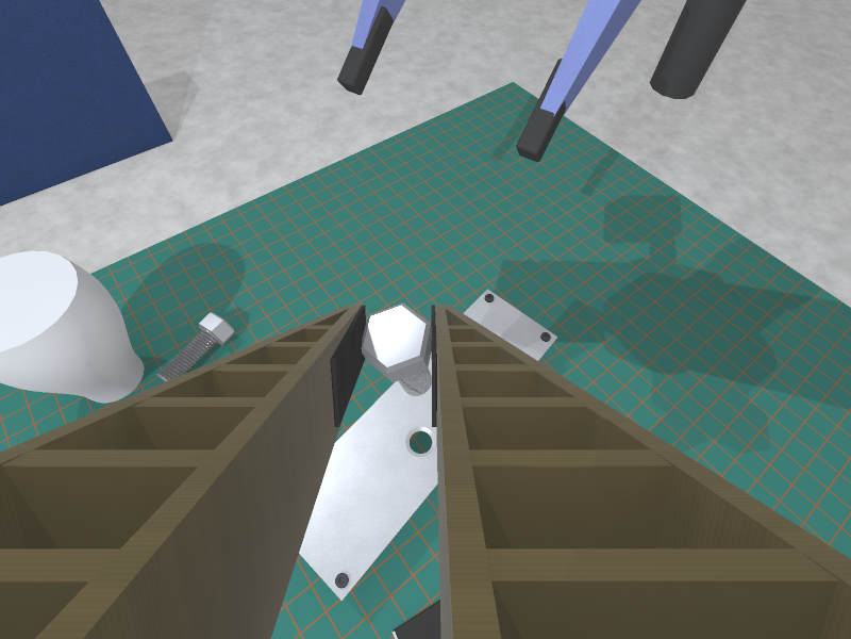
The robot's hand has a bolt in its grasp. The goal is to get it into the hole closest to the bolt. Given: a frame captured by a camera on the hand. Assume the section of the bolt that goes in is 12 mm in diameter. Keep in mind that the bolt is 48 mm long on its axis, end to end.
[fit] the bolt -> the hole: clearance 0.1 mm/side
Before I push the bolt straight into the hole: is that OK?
No. Tilt the bolt's top 8° right and 9° away from the camera, pivoting on its bottom. Move the bolt 3 mm right. Then push it straight in.
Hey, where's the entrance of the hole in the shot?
(420, 441)
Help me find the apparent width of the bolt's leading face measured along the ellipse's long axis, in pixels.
30
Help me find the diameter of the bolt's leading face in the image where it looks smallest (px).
29
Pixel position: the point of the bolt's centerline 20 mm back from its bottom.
(409, 365)
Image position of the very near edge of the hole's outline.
(420, 453)
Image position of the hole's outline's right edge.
(432, 441)
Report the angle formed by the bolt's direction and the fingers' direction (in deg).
40
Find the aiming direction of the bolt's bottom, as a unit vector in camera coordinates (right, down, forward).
[0.10, 0.40, 0.91]
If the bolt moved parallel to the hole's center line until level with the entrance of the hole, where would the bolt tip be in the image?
(415, 442)
